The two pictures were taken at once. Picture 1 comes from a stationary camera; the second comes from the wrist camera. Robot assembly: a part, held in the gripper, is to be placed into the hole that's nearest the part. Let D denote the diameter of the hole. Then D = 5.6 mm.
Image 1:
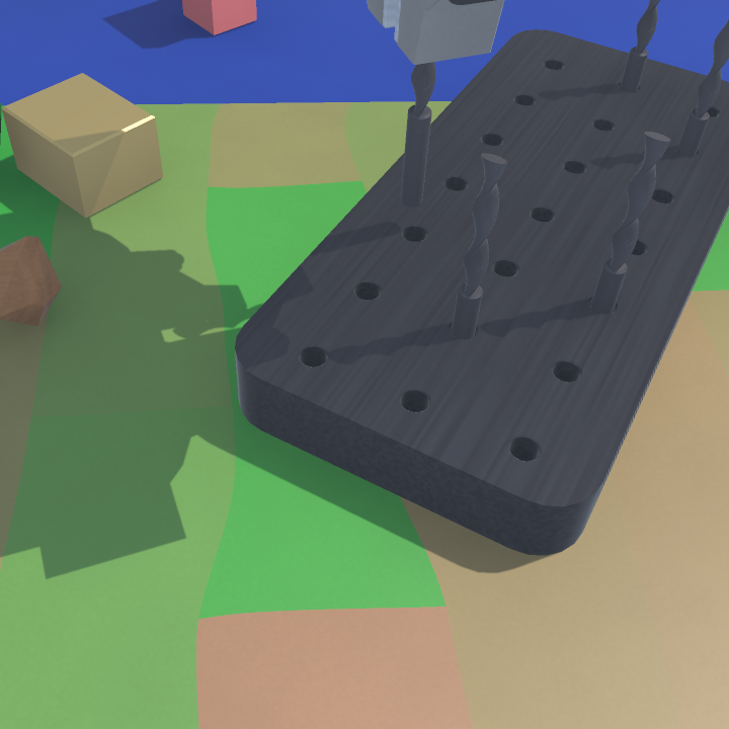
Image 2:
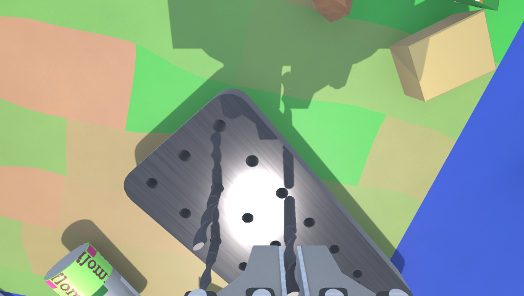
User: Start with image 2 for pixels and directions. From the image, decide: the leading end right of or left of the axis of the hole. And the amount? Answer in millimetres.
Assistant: Right, 3.1 mm
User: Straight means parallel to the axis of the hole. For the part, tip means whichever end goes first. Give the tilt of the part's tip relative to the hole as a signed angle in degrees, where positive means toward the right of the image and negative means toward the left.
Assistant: +4°
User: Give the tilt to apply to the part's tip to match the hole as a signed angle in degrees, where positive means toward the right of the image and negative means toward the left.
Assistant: -4°
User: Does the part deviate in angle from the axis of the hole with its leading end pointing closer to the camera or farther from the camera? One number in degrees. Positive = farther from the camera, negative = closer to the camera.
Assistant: 3
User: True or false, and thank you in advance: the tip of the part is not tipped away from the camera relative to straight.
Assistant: False
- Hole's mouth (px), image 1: (414, 233)
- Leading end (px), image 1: (411, 201)
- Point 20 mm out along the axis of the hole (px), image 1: (422, 159)
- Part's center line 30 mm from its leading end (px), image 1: (422, 88)
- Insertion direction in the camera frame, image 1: [-0.04, 0.68, 0.73]
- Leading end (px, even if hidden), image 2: (289, 200)
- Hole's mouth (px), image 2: (282, 193)
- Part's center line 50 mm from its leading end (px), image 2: (291, 281)
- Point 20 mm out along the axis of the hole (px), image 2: (284, 216)
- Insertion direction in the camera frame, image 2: [0.00, -0.35, 0.94]
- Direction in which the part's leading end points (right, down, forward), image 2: [0.08, -0.30, 0.95]
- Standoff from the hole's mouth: 6.6 mm
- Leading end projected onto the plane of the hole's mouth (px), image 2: (288, 193)
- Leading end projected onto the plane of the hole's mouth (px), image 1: (408, 224)
